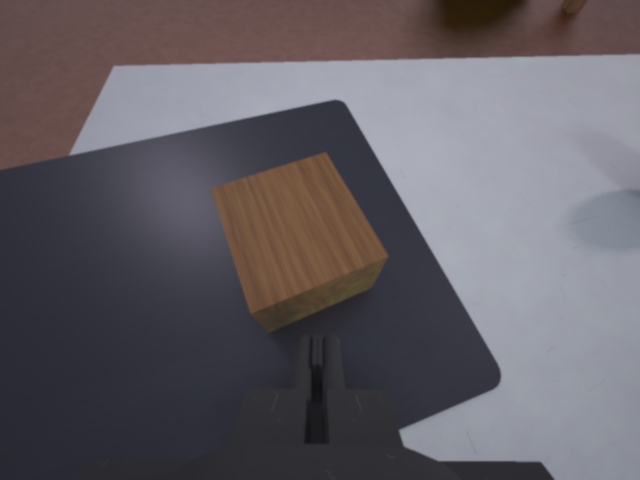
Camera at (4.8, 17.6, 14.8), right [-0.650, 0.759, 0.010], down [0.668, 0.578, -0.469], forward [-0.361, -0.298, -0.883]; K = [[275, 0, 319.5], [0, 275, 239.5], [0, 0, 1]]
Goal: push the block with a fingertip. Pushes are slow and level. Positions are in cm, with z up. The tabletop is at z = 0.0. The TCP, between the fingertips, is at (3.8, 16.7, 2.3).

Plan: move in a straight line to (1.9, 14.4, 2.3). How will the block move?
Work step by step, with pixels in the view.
The push goes from (317, 349) to (306, 282).
In the view, it goes mostly up.
The center of mass is at (297, 241).
The push's line passes through the center of mass.
Pushing up, through the center of mass, slides it with almost no turn.
Answer: It slides along with almost no turn.

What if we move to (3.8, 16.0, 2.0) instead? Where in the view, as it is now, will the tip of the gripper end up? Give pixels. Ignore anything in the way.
(305, 339)
